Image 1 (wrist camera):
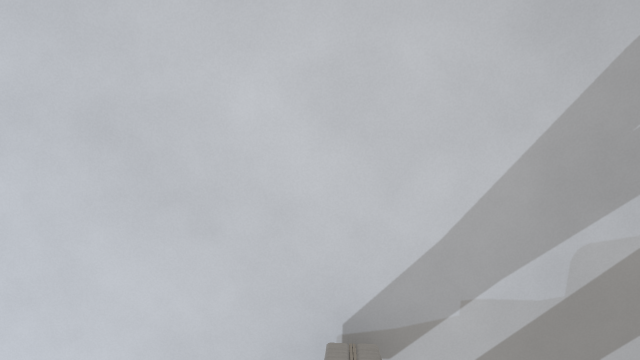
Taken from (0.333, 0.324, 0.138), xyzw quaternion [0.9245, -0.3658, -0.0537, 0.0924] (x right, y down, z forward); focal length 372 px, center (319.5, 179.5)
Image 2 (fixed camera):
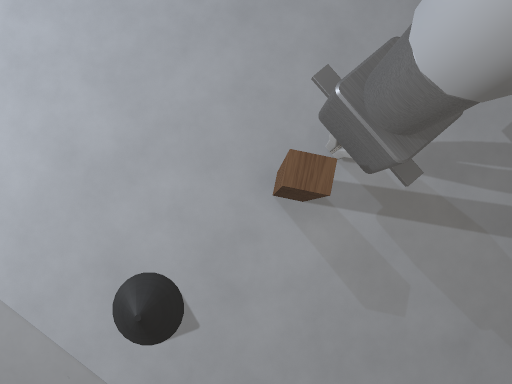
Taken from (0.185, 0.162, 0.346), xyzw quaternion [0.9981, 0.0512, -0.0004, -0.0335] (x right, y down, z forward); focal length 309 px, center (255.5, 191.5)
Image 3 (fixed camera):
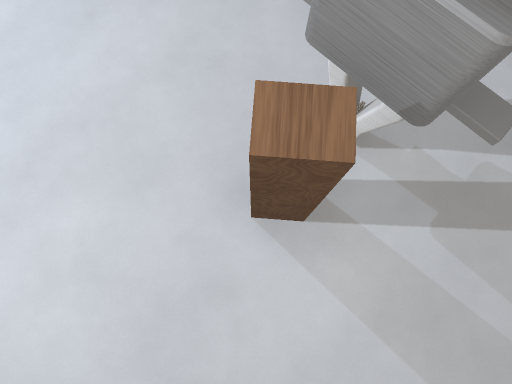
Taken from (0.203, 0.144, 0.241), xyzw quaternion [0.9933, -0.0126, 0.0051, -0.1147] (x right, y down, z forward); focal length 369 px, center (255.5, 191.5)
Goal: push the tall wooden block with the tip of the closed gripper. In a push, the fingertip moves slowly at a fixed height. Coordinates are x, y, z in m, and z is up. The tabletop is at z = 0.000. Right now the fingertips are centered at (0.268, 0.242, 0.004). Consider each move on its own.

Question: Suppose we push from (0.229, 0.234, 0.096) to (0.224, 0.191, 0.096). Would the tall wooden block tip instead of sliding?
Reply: Yes.

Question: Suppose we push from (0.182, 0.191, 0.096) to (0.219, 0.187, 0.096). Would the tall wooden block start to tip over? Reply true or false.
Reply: true

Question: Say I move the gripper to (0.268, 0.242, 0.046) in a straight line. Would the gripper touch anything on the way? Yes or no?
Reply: No

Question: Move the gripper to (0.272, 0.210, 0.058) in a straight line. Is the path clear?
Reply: Yes
